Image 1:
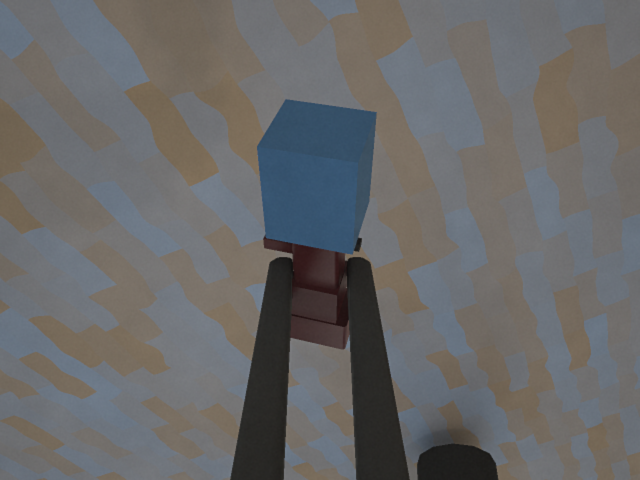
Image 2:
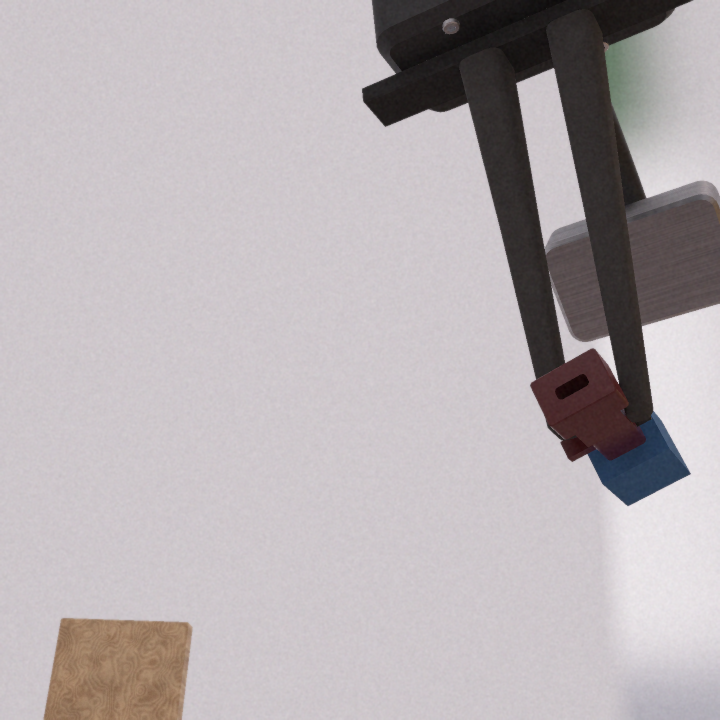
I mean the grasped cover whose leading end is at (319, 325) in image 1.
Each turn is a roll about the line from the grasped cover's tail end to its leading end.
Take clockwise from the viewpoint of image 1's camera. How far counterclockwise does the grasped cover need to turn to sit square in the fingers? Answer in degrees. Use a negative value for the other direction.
15
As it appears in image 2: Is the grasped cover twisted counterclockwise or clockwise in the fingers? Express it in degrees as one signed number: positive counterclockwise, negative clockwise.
15
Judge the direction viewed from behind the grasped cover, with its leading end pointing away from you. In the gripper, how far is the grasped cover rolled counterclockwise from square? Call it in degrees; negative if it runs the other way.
-15
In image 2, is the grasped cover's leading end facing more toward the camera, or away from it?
toward
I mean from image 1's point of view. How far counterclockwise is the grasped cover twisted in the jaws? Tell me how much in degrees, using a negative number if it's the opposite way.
-15
